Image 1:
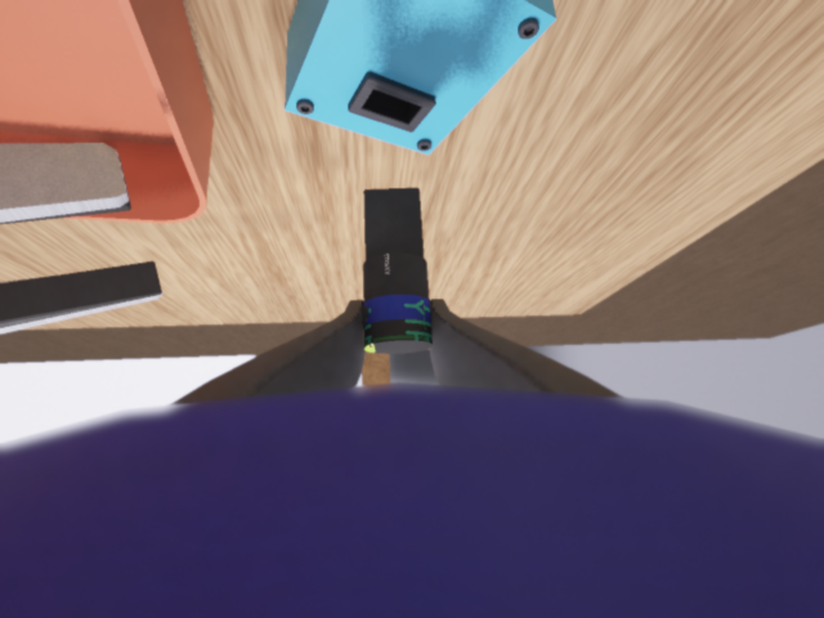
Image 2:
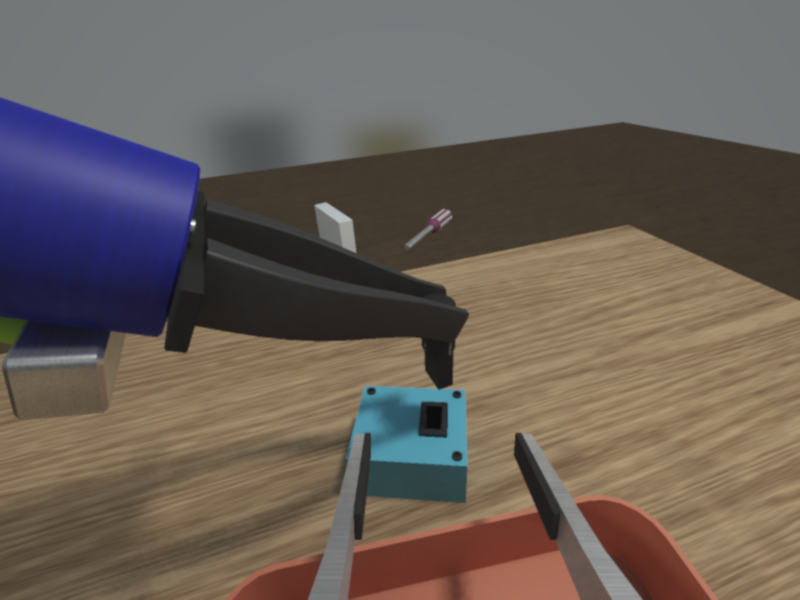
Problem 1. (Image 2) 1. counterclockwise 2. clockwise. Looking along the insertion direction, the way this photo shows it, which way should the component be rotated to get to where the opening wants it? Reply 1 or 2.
2
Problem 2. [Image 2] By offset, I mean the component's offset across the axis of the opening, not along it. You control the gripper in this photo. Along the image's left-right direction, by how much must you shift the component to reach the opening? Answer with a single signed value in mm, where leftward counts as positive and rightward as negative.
+3 mm
